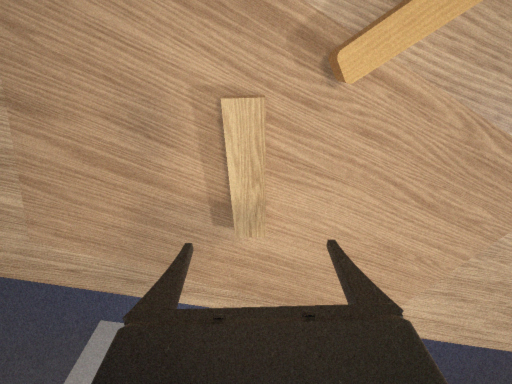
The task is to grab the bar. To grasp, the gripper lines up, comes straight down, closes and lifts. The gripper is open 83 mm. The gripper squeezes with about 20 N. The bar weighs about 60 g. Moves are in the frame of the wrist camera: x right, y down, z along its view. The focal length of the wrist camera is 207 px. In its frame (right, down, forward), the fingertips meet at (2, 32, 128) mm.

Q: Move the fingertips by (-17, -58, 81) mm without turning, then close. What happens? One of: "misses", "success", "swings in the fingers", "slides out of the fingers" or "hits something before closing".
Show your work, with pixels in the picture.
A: Open fingertips: (201, 167) and (283, 165)
Their height above the table: 12 mm
Way in: clear.
The fingers overlap it by 5 mm from their tips.
Width at the pads: 37 mm
Once gripped, the pads press on it head-on.
Weight: about 60 g
Center of mass: (247, 177), 15 mm horizontally from the middle of where it's gripped
The pads can hold that.
Answer: success

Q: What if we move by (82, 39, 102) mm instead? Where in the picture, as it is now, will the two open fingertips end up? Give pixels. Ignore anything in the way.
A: (294, 257) and (369, 255)

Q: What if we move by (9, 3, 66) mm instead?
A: (224, 230) and (313, 228)

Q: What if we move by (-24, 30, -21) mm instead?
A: (134, 315) and (295, 311)

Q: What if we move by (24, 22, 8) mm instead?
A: (232, 276) and (358, 273)
